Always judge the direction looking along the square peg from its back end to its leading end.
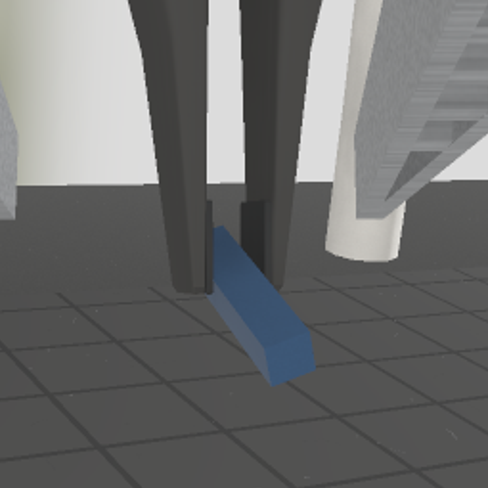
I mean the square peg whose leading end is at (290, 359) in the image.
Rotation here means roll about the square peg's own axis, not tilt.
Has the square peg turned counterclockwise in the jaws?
No
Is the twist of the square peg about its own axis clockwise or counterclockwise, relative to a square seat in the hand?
Clockwise
